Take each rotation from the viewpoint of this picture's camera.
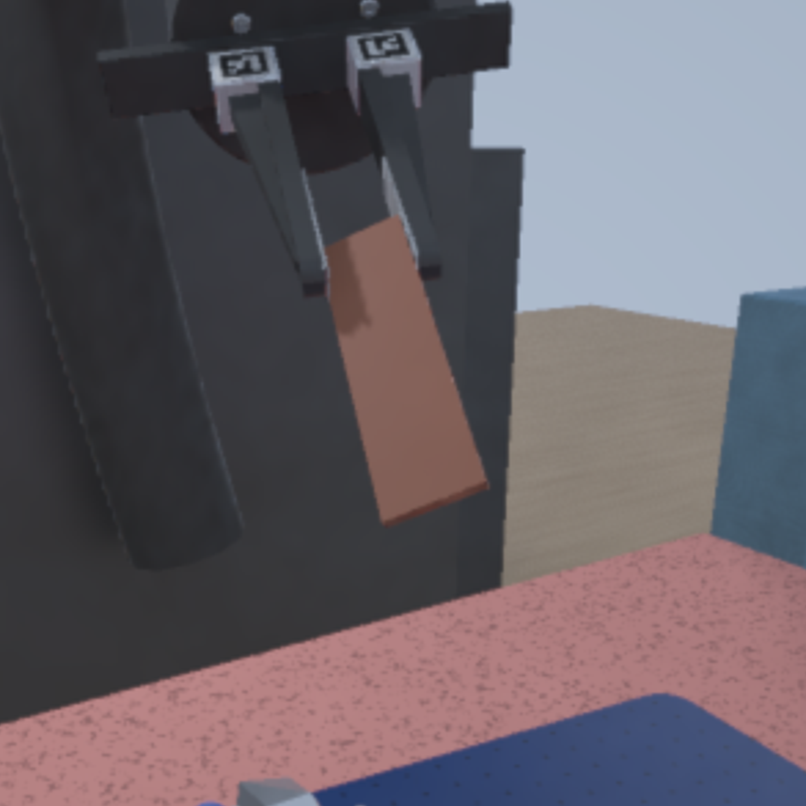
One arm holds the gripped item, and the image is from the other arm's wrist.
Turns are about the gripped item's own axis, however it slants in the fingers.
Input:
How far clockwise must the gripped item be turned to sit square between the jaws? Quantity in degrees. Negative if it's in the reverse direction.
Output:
20
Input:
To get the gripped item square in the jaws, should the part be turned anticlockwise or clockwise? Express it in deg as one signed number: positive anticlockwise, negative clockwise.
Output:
-20
